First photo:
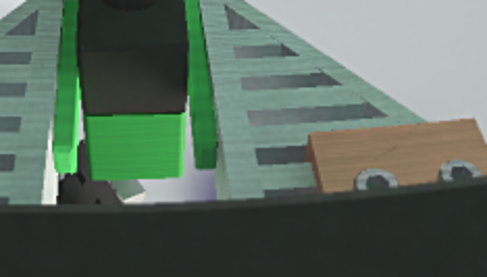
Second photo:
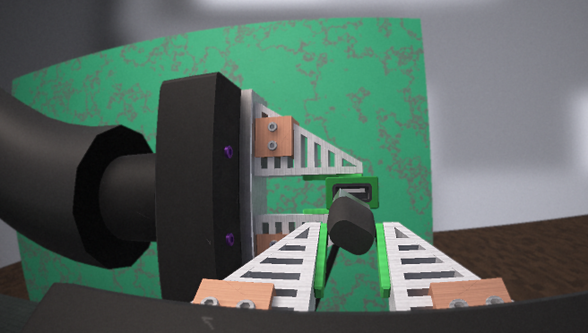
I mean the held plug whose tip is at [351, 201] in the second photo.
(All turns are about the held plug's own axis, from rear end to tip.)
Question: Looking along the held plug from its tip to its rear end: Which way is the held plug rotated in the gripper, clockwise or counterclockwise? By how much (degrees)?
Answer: 31° counterclockwise

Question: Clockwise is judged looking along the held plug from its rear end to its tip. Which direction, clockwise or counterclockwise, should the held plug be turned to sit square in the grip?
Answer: Counterclockwise

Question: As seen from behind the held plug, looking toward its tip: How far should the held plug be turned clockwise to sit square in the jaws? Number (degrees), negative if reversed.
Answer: -31
